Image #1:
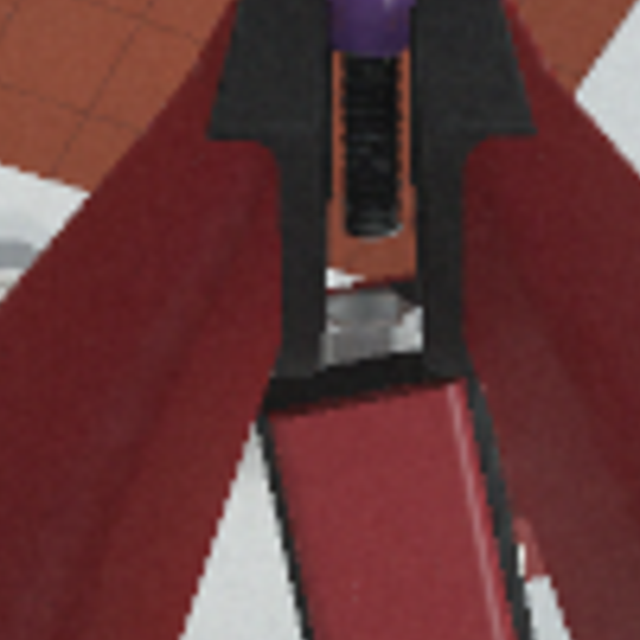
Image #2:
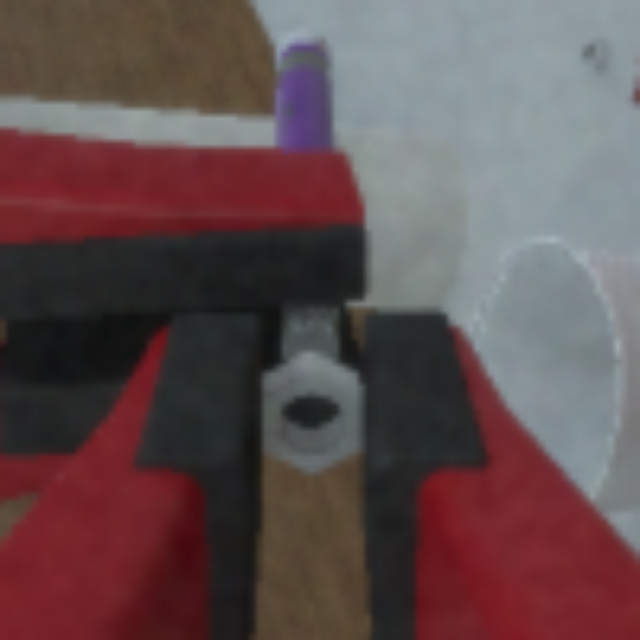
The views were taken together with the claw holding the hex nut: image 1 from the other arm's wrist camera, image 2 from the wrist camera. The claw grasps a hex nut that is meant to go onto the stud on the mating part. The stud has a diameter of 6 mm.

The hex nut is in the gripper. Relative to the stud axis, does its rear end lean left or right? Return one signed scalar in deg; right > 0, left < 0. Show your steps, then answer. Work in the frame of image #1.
Leading end at [363, 308]
10 mm back along its center line: [364, 407]
If it were straight, that would be at [364, 407]
The difference has a component of 0.0 px left
At about 10.29 px/mm, that's 0.0 / 10.29 = 0.0 mm
Its rear end leans asin(0.0 / 10) = 0° that way
Answer: 0
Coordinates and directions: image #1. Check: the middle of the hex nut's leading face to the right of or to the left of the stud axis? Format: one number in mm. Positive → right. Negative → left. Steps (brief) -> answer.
Leading end at [363, 308], stud at [371, 229]
Gap along the axis ≈ 7.9 mm
Pushed straight on, it lands at [362, 229]
Its miss has a component of 9.4 px left
Scale that way ≈ 10.43 px/mm
Offset = 9.4 / 10.43 = 0.9 mm
Answer: -0.9
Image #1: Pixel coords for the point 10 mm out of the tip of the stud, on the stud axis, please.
[372, 329]
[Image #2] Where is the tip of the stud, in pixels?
[309, 352]
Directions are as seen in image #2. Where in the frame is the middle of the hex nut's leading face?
[310, 398]
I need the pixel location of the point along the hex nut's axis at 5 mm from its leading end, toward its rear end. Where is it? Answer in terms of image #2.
[311, 424]
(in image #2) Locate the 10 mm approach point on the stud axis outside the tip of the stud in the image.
[310, 401]
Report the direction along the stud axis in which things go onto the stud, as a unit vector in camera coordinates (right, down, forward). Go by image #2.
[-0.02, -0.39, 0.92]
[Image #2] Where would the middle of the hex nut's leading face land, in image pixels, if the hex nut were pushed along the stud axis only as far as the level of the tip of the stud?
[309, 360]
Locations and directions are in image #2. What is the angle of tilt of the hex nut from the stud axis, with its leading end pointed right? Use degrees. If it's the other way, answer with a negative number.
0
